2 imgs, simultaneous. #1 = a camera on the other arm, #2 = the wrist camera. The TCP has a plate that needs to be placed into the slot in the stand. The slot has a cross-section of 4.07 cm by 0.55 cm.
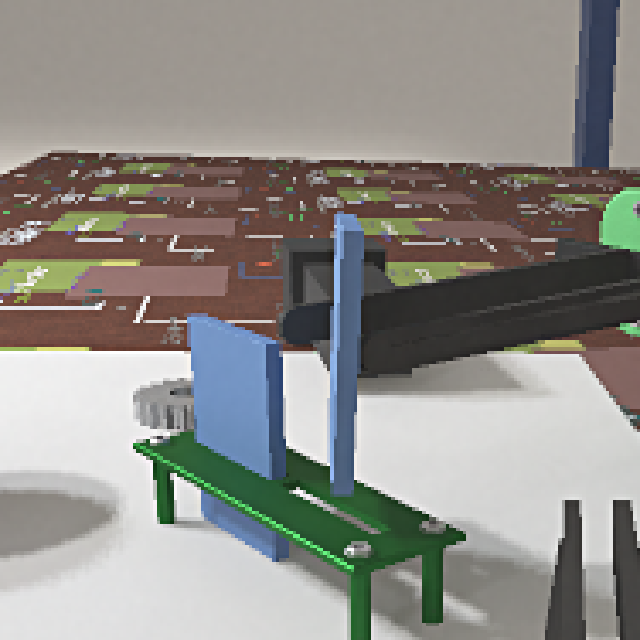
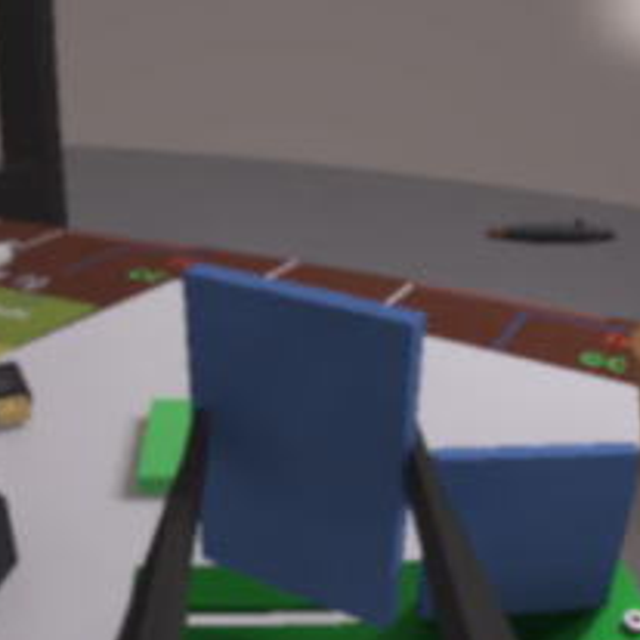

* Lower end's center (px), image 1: (339, 468)
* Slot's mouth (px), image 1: (333, 506)
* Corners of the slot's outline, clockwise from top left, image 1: (279, 485), (298, 480), (392, 528), (373, 534)
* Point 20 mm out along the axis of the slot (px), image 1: (331, 428)
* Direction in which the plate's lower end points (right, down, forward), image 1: [-0.10, 0.95, 0.30]
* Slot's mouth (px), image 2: (290, 614)
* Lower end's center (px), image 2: (295, 586)
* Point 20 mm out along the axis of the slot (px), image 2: (290, 531)
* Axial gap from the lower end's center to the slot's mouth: 9.0 mm
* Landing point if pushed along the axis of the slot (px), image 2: (295, 622)
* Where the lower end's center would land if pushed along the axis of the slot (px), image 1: (340, 502)
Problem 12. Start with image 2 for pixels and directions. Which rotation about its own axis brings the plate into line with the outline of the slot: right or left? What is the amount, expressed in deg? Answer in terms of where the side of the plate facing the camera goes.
32° right
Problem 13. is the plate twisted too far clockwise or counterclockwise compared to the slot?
clockwise
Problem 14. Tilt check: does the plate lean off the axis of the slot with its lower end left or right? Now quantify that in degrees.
0°
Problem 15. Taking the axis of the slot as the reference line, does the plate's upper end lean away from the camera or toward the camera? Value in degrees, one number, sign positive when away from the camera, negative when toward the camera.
-4
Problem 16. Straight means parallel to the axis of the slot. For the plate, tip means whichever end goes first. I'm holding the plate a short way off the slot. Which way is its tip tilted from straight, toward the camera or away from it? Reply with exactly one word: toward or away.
away
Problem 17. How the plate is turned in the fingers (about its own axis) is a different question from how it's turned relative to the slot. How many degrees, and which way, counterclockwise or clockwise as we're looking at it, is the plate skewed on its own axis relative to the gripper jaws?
31 degrees clockwise
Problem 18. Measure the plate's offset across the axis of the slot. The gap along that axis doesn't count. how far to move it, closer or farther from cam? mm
farther, 2.5 mm
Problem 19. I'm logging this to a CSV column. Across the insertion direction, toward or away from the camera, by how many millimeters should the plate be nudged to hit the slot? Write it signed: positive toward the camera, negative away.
-2.5
